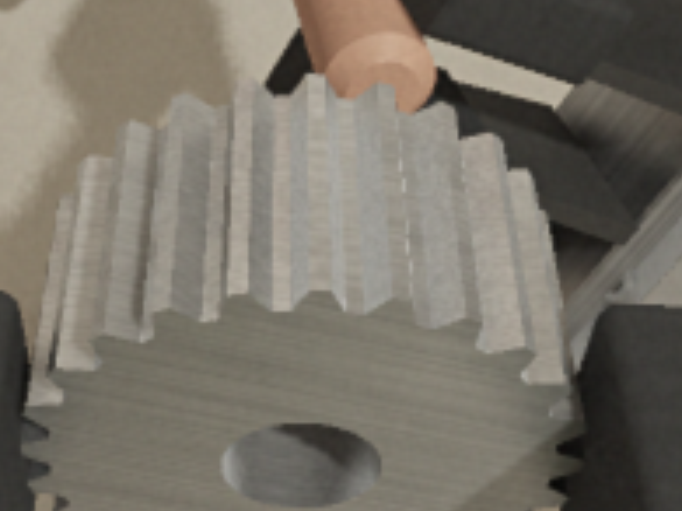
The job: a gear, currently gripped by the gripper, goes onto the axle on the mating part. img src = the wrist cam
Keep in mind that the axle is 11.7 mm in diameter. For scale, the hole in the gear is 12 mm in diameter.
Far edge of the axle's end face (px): (390, 122)
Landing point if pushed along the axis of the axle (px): (261, 103)
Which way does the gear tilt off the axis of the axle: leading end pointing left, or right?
Right
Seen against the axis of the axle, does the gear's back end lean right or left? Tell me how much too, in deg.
Left, 10°
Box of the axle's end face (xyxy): [345, 61, 420, 124]
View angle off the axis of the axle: 39°
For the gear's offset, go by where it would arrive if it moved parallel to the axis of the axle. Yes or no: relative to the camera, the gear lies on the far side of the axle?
No
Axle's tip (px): (383, 93)
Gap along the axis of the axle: 22 mm
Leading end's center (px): (299, 259)
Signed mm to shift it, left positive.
-12 mm
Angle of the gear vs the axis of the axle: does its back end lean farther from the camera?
Yes
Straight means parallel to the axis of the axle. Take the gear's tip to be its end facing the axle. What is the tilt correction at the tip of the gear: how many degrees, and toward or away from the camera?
3° away from the camera
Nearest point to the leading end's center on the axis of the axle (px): (439, 246)
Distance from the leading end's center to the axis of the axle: 12 mm
